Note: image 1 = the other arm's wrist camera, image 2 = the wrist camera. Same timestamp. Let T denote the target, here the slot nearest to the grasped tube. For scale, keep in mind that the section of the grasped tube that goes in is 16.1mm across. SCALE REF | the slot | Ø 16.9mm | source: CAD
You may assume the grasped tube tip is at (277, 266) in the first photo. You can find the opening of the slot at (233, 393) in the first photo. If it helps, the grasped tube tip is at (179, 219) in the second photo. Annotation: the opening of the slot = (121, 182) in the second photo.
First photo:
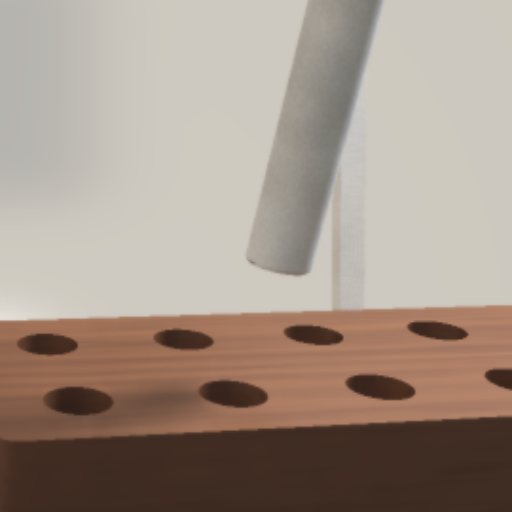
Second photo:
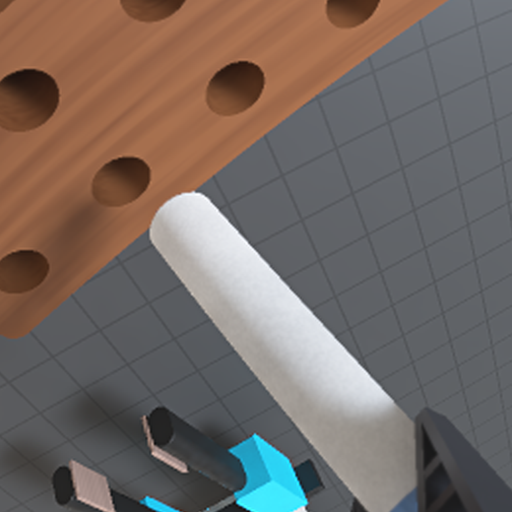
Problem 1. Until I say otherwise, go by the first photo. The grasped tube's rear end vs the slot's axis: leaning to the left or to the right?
right

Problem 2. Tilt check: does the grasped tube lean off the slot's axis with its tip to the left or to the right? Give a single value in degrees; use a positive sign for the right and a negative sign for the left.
-8
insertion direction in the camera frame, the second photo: [-0.50, -0.71, 0.50]
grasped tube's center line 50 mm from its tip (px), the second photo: (307, 371)

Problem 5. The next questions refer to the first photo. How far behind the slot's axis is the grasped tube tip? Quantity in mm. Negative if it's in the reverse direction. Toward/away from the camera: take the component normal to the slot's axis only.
10

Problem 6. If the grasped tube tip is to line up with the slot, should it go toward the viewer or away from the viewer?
toward
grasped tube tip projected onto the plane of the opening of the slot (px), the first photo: (263, 381)
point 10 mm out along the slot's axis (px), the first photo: (237, 355)
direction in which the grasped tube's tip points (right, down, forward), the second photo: [-0.61, -0.63, 0.49]
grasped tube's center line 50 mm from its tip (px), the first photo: (331, 54)
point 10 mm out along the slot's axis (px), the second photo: (132, 205)
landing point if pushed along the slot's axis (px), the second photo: (137, 144)

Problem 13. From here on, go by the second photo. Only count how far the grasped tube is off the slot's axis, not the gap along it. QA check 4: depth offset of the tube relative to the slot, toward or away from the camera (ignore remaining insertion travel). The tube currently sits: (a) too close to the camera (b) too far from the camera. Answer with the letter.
a
